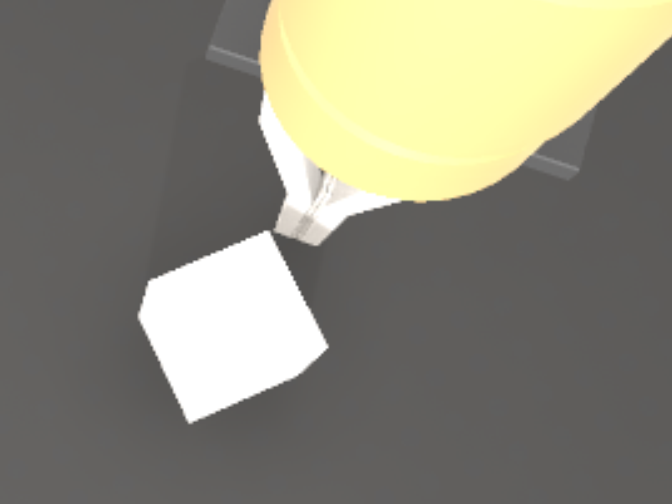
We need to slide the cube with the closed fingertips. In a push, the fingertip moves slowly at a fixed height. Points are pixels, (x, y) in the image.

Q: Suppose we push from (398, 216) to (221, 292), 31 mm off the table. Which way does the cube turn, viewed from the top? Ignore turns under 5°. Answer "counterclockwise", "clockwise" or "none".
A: counterclockwise
